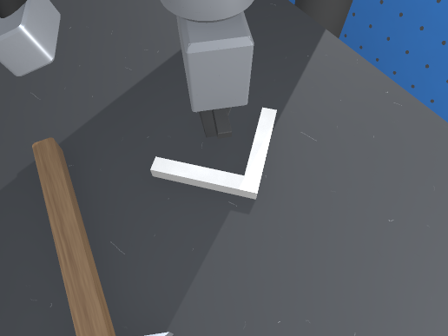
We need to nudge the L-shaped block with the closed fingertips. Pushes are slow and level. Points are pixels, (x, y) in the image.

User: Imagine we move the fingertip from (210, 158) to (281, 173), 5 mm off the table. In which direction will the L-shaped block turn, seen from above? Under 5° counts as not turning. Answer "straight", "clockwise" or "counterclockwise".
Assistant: straight
